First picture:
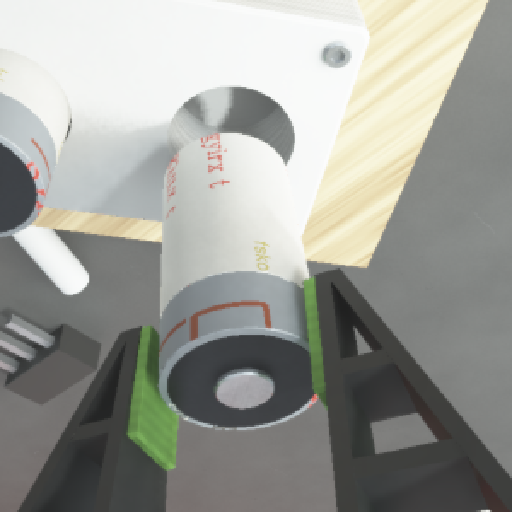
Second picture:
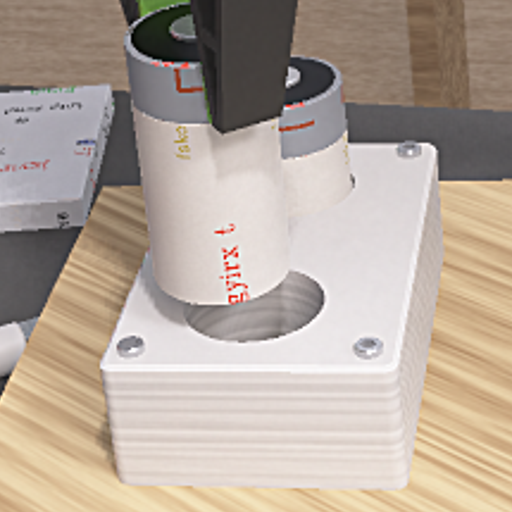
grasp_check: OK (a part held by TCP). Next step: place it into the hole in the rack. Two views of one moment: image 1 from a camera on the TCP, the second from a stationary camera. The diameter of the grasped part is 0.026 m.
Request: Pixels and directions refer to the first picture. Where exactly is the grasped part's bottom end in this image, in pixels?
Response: (226, 185)
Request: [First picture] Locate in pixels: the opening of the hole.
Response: (231, 142)
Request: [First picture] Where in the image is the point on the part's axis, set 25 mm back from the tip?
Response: (233, 269)
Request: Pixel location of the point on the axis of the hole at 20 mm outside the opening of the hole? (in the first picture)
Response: (231, 203)
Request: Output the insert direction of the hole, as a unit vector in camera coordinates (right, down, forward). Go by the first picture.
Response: [-0.01, -0.69, 0.73]
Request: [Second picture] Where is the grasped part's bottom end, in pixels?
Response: (222, 267)
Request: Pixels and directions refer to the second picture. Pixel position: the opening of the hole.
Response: (254, 303)
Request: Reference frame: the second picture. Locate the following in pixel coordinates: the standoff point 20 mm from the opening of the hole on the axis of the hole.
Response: (242, 211)
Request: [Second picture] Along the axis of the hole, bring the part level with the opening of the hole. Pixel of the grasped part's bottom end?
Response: (227, 303)
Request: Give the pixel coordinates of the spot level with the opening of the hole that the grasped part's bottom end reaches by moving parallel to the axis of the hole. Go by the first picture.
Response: (226, 162)
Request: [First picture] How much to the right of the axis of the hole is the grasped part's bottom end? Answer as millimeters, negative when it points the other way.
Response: -1.1
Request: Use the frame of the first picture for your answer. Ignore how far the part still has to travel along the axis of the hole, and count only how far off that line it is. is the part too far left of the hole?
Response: yes
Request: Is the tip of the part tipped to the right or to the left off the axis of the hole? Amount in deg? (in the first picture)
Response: left, 3 deg
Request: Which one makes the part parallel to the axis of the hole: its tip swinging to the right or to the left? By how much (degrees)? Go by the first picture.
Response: right, 3 deg
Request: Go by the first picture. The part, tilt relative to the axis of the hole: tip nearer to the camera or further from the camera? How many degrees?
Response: further, 1 deg
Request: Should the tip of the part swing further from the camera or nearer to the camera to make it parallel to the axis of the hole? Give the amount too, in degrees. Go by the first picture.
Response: nearer, 1 deg
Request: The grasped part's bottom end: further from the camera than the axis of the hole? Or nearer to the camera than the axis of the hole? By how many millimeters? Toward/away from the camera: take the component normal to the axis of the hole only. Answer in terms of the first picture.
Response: further, 5.2 mm
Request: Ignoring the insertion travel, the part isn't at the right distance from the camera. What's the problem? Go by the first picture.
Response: It's too far from the camera.
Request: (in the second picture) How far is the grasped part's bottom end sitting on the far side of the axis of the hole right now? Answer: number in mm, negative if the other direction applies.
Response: 1.4
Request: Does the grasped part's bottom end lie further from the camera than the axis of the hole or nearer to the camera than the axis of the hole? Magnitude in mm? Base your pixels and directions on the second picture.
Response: further, 1.4 mm
